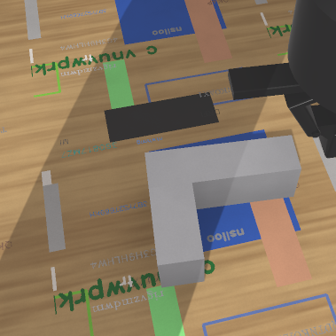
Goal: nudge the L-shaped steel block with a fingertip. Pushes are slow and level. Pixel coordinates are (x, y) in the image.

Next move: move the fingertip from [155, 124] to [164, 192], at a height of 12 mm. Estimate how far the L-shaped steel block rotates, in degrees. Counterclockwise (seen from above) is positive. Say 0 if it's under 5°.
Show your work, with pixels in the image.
In the image, it goes mostly down.
The center of mass is at [206, 195].
The push's line passes left of the center of mass.
Pushing down, left of the center of mass, turns it counterclockwise.
Answer: 21
